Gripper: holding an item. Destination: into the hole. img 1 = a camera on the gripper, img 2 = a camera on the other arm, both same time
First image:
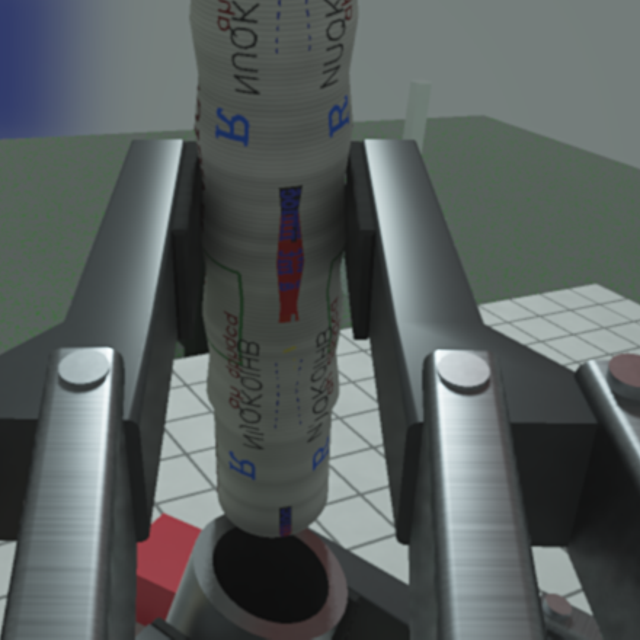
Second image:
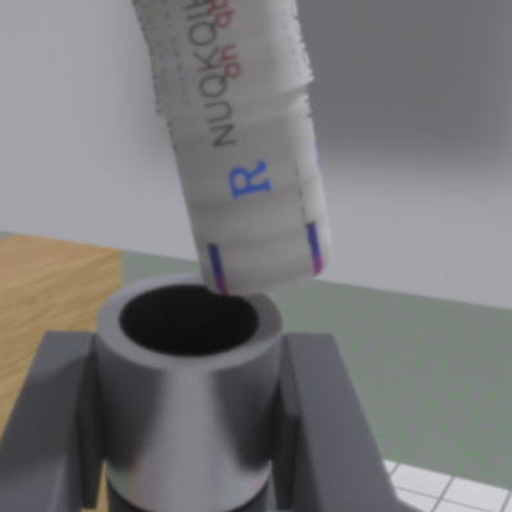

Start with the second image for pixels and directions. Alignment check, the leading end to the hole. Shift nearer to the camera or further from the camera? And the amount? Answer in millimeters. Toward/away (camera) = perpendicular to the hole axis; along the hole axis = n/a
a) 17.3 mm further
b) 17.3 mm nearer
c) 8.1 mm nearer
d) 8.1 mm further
c
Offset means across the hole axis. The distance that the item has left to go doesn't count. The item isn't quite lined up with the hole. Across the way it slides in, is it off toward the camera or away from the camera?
away
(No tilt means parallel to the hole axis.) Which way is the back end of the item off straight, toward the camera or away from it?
Away from the camera, by 11°.
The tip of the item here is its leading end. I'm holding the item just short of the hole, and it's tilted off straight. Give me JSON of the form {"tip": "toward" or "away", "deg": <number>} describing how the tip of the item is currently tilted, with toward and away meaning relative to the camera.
{"tip": "toward", "deg": 11}
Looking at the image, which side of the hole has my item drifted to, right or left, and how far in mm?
Right, 10.6 mm
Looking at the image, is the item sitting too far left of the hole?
No
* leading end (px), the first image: (272, 494)
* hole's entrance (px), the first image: (271, 571)
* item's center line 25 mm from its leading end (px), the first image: (272, 379)
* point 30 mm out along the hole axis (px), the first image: (334, 424)
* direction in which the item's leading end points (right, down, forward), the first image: [0.01, 0.85, 0.52]
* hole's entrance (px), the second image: (188, 318)
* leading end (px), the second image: (268, 271)
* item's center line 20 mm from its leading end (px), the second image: (239, 126)
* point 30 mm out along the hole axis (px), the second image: (191, 93)
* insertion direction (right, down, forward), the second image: [0.00, 0.81, 0.59]
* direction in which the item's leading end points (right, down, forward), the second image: [0.23, 0.89, 0.39]
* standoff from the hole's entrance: 3.1 mm
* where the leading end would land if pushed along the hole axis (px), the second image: (267, 291)
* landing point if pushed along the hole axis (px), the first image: (267, 507)
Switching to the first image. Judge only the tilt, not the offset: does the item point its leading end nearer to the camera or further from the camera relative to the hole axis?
further
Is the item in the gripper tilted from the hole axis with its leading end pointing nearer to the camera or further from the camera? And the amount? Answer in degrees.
10° further
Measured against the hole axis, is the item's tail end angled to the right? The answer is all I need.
no
